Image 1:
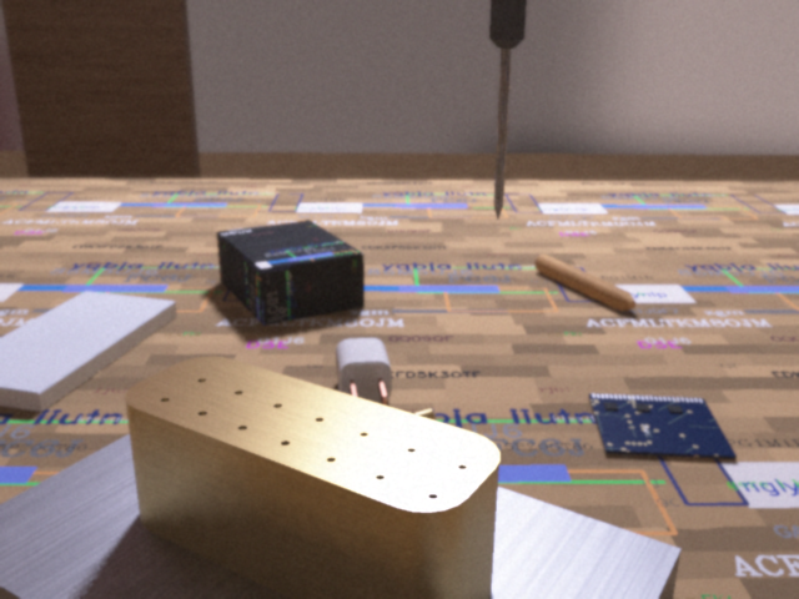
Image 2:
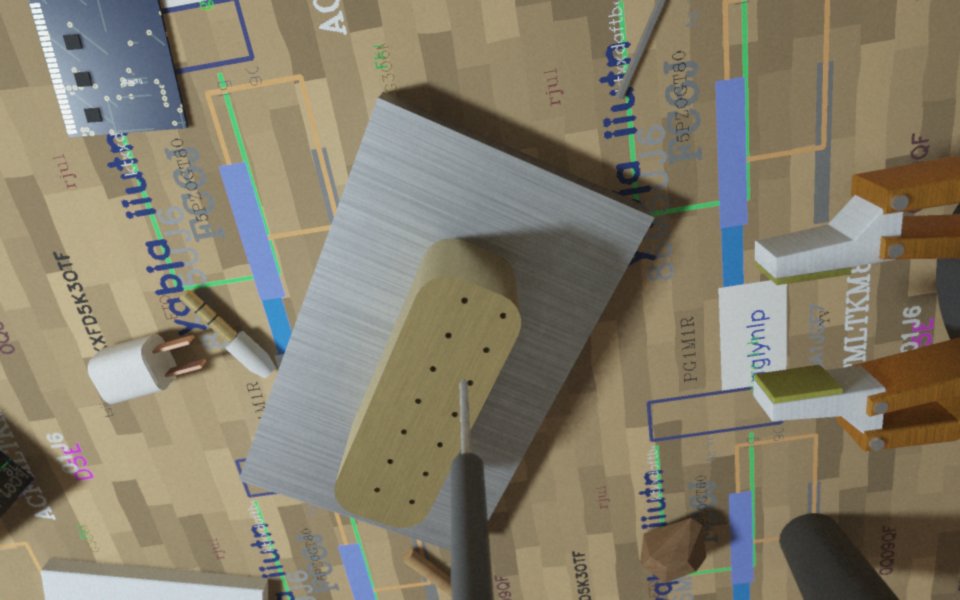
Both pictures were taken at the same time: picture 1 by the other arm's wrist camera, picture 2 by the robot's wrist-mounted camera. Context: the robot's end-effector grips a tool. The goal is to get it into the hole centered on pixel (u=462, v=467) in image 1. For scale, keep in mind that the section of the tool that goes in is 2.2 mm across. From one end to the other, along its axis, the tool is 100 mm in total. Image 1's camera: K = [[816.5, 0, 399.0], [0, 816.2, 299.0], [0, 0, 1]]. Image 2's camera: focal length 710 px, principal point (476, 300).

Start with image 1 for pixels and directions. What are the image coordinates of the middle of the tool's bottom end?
(497, 219)

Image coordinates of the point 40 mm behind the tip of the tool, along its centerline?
(506, 35)

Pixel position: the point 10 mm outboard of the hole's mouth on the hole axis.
(463, 433)

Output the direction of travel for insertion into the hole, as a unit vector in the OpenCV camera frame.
[-0.01, 0.93, 0.36]

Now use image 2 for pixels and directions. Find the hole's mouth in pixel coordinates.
(464, 300)

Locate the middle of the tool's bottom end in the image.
(463, 378)

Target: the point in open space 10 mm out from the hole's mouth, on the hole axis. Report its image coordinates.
(464, 311)

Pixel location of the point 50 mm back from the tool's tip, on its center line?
(468, 497)

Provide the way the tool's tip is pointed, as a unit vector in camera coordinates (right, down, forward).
[-0.04, -0.40, 0.92]

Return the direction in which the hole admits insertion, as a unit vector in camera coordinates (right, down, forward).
[0.00, -0.40, 0.92]

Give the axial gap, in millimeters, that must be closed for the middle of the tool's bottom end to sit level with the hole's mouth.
66.6 mm

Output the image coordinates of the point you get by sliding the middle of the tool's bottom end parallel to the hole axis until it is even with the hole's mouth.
(466, 285)

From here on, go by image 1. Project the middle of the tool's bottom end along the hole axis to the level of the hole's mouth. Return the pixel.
(484, 470)

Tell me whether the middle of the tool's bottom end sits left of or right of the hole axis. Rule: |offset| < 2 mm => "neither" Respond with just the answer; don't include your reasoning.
Right

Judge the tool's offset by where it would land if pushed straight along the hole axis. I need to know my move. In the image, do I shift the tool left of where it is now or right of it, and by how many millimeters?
Left of it, 5.7 mm

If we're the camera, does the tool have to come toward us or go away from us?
away from us

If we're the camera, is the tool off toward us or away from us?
toward us

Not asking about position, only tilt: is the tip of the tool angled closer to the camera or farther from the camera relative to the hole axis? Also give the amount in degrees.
Farther, 2.1°

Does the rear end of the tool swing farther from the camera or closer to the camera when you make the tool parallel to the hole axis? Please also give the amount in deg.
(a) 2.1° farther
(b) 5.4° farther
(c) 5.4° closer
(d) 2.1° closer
a

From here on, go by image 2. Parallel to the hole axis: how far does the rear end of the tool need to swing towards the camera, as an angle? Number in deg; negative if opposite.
0.1

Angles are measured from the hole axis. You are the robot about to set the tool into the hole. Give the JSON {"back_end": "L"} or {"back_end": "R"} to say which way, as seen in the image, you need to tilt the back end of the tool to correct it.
{"back_end": "L"}

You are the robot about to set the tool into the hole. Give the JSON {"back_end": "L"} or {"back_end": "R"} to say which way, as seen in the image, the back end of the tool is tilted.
{"back_end": "R"}
